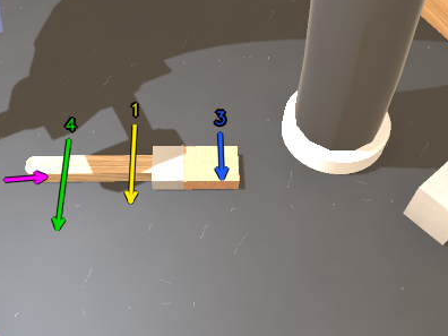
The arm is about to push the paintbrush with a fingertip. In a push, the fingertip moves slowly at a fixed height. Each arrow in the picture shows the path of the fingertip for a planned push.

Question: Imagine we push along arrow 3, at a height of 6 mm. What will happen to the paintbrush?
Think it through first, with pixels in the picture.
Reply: The push goes from (220, 133) to (222, 177).
In the picture, it goes mostly down.
The center of mass is at (148, 167).
The push's line passes right of the center of mass.
Pushing down, right of the center of mass, turns it clockwise.
Answer: It slides, and turns clockwise by about 20° (seen from above).
